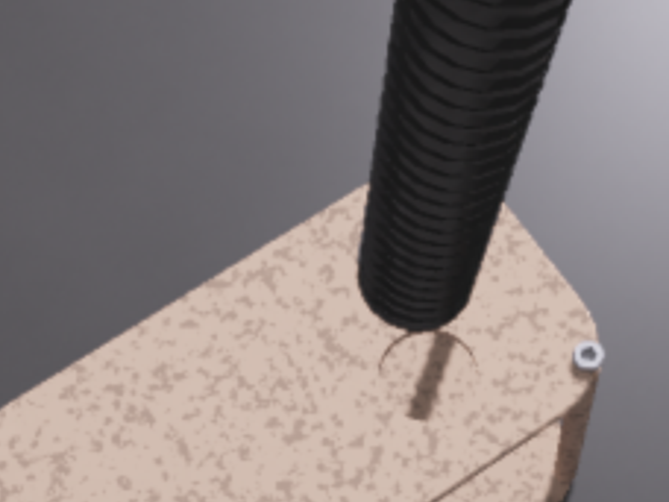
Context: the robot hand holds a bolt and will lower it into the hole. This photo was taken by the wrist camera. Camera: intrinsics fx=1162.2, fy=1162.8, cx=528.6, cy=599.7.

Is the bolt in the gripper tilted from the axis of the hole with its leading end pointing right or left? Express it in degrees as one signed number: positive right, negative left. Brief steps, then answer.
Leading end at (414, 281)
50 mm back along its center line: (476, 21)
If it were straight, that would be at (381, 17)
The difference has a component of 93.9 px right
At about 10.76 px/mm, that's 93.9 / 10.76 = 8.7 mm
Its top leans asin(8.7 / 50) = 10° that way, so its leading end points left
So: -10

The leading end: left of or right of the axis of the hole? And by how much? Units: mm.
Left, 0.4 mm

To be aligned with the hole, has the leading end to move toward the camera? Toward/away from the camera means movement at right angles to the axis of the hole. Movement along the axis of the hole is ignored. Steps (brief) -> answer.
Leading end at (414, 281), hole at (427, 374)
Gap along the axis ≈ 37.9 mm
Pushed straight in, it lands at (427, 392)
Its miss has a component of 17.9 px toward the camera
Scale that way ≈ 5.62 px/mm
Offset = 17.9 / 5.62 = 3.2 mm
So: No
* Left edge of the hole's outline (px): (378, 379)
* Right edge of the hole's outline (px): (477, 368)
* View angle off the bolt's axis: 29°
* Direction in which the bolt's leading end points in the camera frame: [-0.21, 0.22, 0.95]
